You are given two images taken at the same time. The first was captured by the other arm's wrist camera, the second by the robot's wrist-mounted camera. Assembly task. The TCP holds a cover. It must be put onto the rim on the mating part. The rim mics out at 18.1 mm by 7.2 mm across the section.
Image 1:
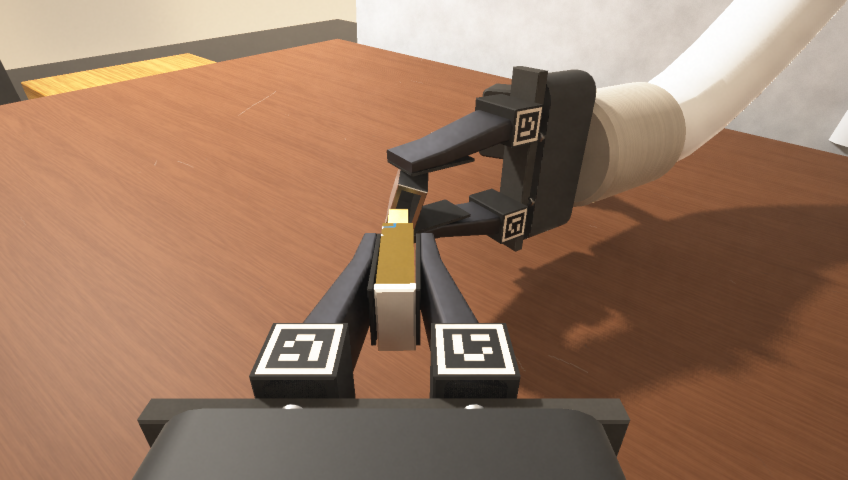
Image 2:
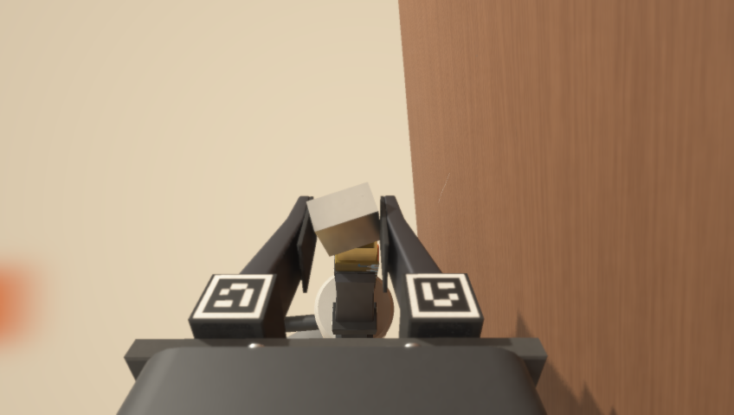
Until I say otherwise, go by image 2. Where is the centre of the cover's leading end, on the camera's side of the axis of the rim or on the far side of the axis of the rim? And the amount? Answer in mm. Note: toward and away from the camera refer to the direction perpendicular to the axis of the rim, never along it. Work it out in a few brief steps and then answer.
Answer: Image 2: leading end at (352, 235), rim at (357, 241)
Image 1: leading end at (404, 212), rim at (399, 230)
Let g be the gap along the axis, d the offset away from image 2's camera, and s the offset to the right in image 2
s ≈ -2.5 mm
In image 2 it looks 2.6 mm out along the axis: 0.4 g + 0.92 d + 0.02 s = 2.6
In image 1 it looks 7.7 mm out along the axis: 0.46 g - 0.05 d - 0.89 s = 7.7
Solving: g = 11.7 mm, d = -2.2 mm
=> 2.2 mm to the camera's side

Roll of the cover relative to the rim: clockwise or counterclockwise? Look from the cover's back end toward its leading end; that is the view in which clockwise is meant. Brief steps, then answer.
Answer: Across its leading end, its midline runs from (325, 243) to (378, 226)
Matched to the rim, that would run from (324, 236) to (379, 234)
So it's rolled about 17° counterclockwise
=> Counterclockwise

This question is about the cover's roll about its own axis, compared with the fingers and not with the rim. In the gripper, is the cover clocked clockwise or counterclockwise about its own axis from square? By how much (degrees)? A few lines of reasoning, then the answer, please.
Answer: Across its leading end, its midline runs from (325, 243) to (378, 226)
Square in the fingers, that would run from (324, 236) to (379, 234)
So it's rolled about 17° counterclockwise
=> 17° counterclockwise

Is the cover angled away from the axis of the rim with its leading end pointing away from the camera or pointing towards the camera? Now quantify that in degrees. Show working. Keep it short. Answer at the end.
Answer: Leading end at (352, 235)
20 mm back along its center line: (345, 216)
If it were straight, that would be at (352, 213)
The difference has a component of 3.0 px towards the camera
At about 2.35 px/mm, that's 3.0 / 2.35 = 1.3 mm
Its back end leans asin(1.3 / 20) = 4° that way, so its leading end points away from the camera
=> 4° away

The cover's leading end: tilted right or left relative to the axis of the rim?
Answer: Right

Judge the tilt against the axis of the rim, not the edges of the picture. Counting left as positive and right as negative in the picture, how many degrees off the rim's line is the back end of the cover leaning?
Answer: 7°

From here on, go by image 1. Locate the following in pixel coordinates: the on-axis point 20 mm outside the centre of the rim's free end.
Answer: (399, 209)

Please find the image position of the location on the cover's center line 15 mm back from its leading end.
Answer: (407, 194)

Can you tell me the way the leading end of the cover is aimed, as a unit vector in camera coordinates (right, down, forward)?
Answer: [-0.04, 0.60, -0.80]

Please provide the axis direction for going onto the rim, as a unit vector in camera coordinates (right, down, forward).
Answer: [0.02, 0.49, -0.87]

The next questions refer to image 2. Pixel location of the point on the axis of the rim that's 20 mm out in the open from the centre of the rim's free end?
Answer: (358, 222)

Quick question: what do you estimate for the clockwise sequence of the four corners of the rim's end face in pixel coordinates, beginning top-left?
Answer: (337, 234), (377, 234), (377, 249), (337, 248)

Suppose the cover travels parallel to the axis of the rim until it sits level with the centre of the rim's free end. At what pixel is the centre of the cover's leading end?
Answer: (352, 246)

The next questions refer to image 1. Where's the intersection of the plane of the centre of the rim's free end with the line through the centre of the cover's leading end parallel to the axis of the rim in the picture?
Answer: (404, 225)
